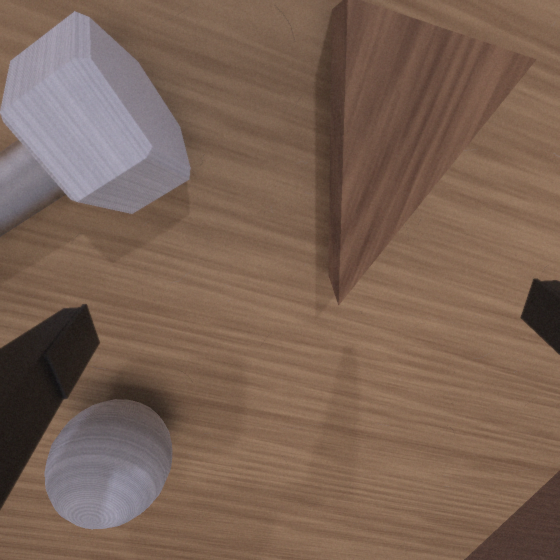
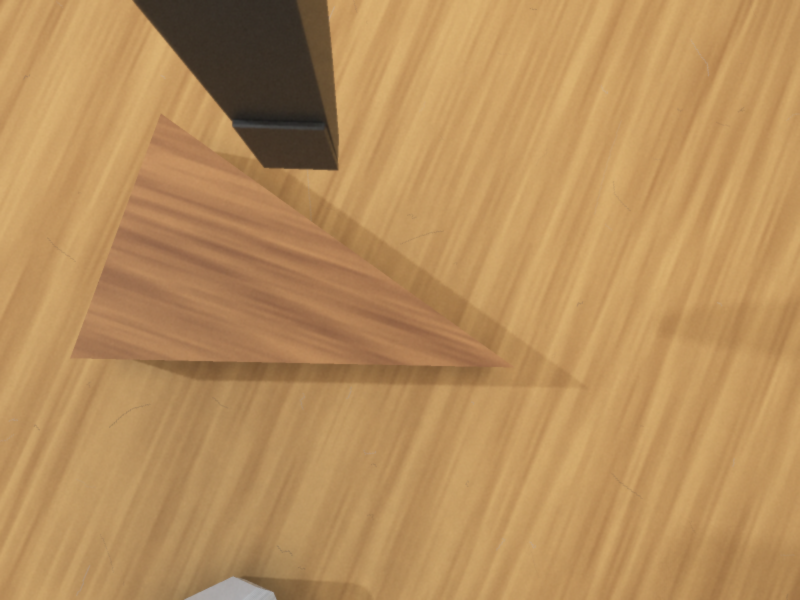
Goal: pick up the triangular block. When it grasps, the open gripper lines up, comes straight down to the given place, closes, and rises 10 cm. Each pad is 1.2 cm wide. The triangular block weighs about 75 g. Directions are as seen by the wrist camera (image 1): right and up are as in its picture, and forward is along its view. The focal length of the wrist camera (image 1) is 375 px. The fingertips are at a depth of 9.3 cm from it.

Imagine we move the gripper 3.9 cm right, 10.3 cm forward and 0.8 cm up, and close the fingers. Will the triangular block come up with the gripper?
Yes

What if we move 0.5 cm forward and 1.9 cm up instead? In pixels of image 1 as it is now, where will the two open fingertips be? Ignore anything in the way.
(104, 248) and (513, 226)

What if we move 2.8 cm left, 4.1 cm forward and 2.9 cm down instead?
(71, 392) and (372, 373)
